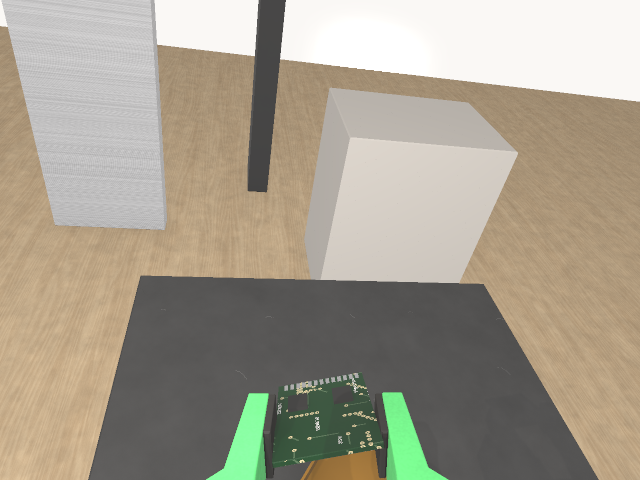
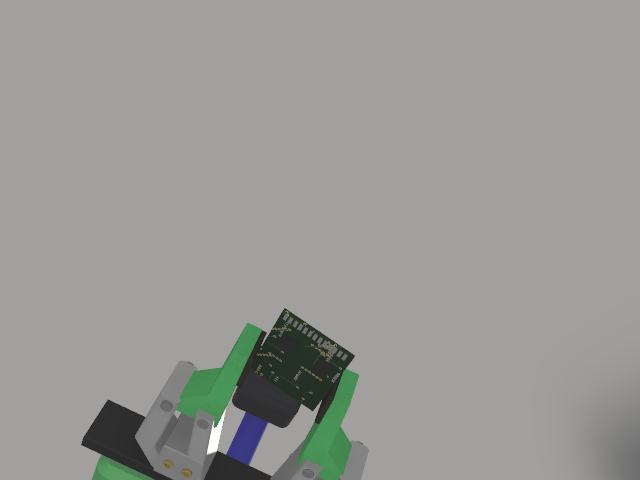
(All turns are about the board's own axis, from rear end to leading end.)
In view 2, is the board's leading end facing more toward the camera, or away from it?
toward
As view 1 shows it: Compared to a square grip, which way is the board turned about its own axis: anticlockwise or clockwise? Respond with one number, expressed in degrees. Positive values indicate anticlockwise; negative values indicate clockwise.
+9
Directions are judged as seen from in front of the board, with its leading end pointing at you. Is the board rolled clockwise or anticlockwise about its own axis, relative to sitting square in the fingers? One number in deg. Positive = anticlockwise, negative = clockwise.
-9
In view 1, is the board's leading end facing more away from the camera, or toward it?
away
